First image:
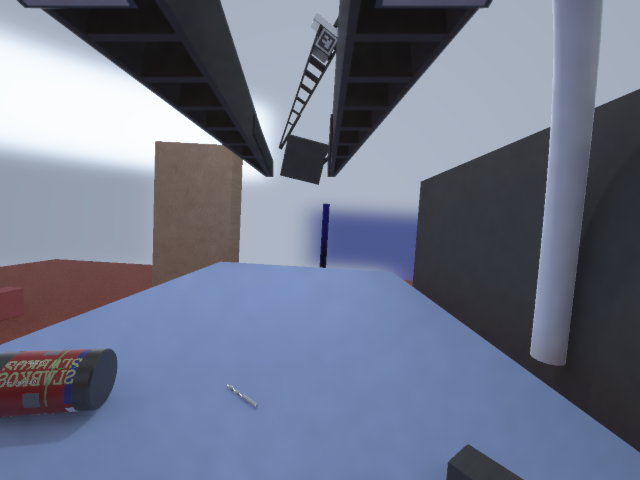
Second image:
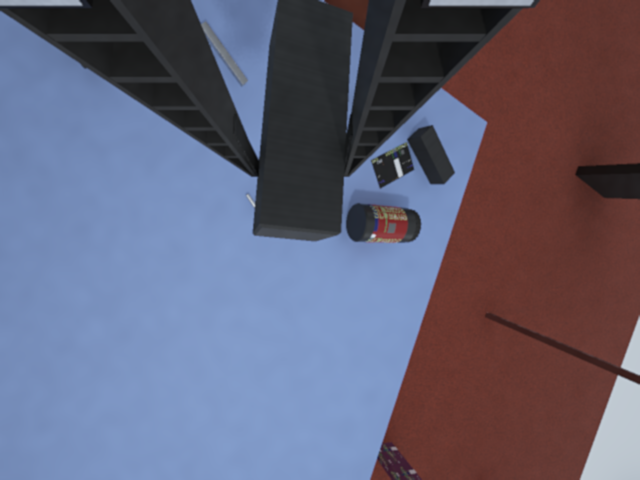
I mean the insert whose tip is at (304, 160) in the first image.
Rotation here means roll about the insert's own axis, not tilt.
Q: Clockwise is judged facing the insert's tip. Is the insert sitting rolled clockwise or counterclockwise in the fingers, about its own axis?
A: Counterclockwise
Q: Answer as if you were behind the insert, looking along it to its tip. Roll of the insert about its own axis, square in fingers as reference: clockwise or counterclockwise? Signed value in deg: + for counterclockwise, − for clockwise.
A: -18
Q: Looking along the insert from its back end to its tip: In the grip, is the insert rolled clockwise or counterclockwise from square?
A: Clockwise
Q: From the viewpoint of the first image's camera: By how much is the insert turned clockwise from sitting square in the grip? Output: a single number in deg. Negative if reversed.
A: -18
